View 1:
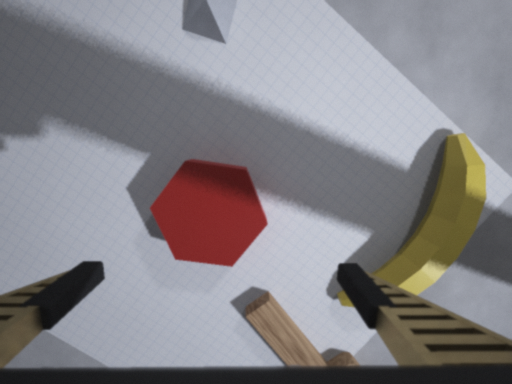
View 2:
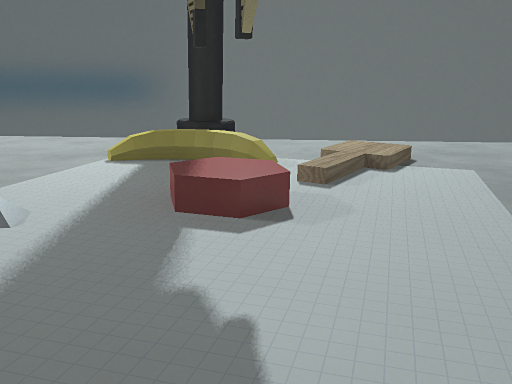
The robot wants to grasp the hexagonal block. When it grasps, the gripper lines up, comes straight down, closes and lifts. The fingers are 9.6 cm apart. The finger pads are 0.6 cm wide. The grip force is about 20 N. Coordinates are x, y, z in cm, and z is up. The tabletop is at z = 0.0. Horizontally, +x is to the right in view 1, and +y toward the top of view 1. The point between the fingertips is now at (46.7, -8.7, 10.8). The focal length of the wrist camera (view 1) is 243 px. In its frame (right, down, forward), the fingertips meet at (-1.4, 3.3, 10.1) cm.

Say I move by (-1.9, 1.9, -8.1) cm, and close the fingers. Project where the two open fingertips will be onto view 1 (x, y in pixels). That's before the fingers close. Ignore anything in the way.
(141, 190) and (274, 192)

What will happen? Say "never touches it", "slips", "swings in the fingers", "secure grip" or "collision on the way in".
never touches it

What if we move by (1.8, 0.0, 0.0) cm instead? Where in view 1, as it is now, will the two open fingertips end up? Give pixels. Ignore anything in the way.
(148, 269) and (377, 271)

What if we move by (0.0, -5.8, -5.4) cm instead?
(161, 309) and (303, 310)

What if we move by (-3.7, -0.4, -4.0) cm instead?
(80, 242) and (249, 243)

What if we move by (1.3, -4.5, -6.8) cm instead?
(185, 280) and (317, 281)

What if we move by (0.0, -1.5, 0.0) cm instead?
(108, 302) and (334, 303)

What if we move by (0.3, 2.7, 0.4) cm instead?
(97, 209) and (353, 213)

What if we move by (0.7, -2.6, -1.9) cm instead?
(145, 299) and (333, 299)

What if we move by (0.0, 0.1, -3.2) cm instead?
(138, 238) and (316, 240)
